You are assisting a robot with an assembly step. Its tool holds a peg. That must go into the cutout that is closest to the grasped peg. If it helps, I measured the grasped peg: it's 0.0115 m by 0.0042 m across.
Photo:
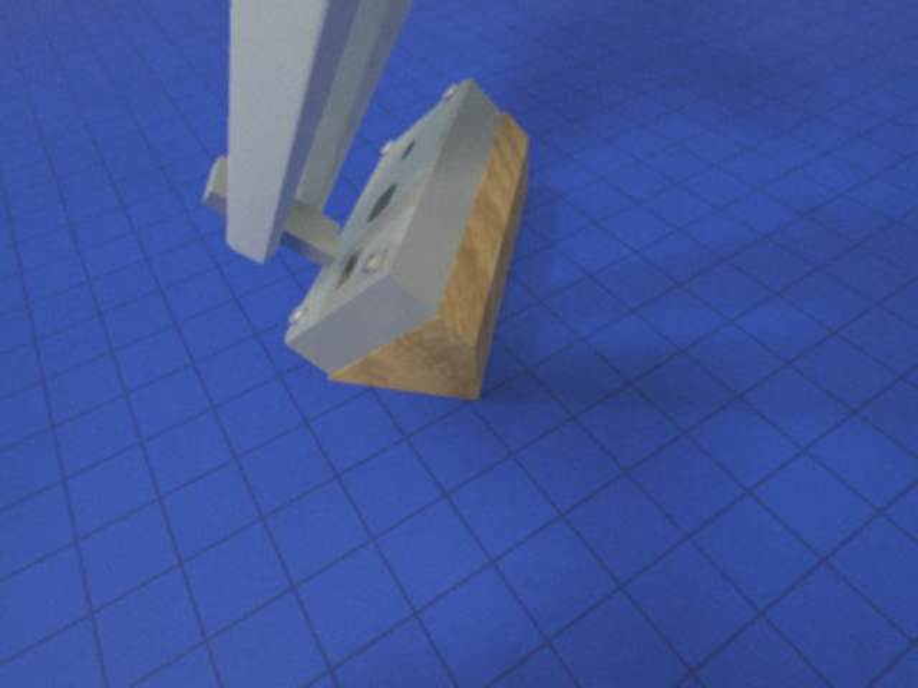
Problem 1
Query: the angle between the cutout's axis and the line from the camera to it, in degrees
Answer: 76°

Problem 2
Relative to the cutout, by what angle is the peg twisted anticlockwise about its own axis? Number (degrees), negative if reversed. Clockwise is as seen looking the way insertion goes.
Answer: 8

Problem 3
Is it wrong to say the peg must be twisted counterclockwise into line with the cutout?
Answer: Yes

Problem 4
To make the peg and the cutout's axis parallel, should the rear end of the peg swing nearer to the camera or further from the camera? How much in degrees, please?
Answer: further, 10°

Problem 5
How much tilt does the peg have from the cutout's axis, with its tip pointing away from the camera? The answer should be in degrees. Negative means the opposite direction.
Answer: 10

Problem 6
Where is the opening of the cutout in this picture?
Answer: [350, 267]

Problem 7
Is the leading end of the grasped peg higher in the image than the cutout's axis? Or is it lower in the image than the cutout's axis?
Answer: higher

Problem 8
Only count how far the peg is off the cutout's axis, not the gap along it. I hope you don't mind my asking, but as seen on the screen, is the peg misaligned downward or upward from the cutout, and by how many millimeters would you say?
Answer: Upward, 1.3 mm

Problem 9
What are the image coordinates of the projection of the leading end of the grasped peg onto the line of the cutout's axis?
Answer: [329, 250]

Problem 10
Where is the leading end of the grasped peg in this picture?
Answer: [333, 246]

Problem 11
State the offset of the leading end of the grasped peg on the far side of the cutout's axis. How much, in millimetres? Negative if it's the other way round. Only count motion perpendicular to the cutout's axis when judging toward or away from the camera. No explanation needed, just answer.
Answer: -1.2

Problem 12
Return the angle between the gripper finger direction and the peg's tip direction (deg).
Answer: 70°

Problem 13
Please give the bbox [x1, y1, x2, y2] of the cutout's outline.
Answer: [334, 244, 365, 290]

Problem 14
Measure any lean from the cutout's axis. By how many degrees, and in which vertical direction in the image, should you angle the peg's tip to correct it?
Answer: 10° down

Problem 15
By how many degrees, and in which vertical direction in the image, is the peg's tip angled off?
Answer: 10° up

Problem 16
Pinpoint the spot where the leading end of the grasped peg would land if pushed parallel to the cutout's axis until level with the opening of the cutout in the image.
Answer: [354, 263]
